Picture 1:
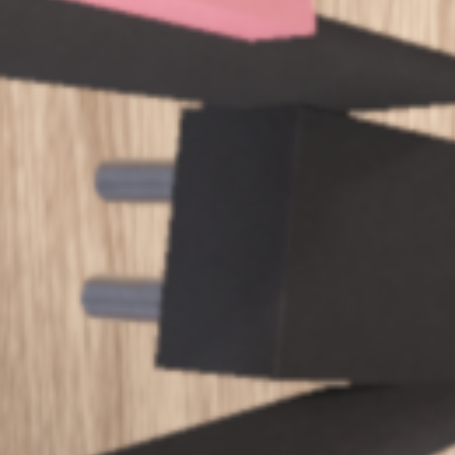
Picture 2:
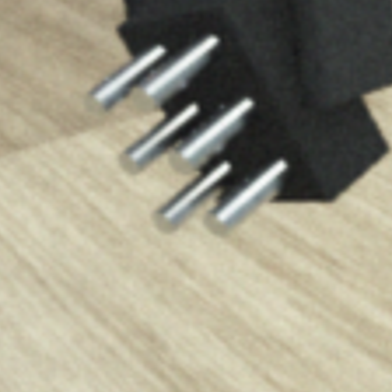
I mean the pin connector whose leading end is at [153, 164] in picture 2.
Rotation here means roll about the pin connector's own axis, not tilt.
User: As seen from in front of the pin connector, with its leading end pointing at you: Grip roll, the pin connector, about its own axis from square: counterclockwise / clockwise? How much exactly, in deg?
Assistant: 8° counterclockwise

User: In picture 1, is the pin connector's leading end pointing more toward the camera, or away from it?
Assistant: away

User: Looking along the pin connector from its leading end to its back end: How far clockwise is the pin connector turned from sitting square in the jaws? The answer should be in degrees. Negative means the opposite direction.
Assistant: -8

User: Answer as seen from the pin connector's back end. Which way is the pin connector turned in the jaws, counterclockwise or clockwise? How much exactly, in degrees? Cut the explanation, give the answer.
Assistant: 8° clockwise
